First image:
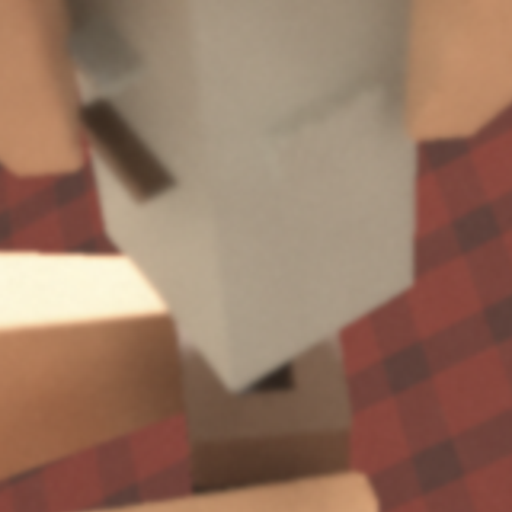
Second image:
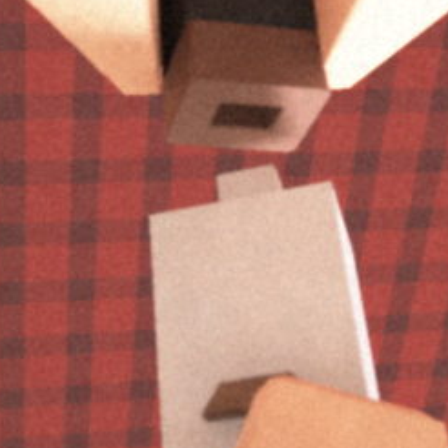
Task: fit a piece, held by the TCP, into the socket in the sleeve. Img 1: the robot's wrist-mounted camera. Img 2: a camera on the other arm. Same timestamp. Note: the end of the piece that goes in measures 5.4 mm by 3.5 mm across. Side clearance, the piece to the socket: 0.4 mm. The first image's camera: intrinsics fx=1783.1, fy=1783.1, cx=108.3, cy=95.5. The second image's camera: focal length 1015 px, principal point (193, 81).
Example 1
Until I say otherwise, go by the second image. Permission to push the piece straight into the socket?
No. Twist the piece 28.4° clockwise, as seen from its rear end. Then guide it straight in.
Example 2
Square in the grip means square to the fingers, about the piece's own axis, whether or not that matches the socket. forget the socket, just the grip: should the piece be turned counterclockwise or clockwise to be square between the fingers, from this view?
clockwise
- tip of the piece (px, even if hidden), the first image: (260, 307)
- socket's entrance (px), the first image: (260, 354)
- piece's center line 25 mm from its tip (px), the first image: (240, 72)
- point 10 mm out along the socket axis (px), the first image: (258, 275)
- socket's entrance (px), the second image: (246, 117)
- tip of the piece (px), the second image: (249, 178)
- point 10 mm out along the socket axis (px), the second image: (256, 210)
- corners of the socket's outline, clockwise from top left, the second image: (221, 103), (283, 108), (269, 131), (209, 126)
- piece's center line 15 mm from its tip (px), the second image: (267, 331)
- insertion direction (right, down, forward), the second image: [-0.07, -0.83, 0.55]
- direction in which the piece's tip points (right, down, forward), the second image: [-0.07, -0.81, 0.58]
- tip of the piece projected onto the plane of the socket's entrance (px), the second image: (242, 117)
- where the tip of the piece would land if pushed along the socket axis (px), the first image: (261, 358)
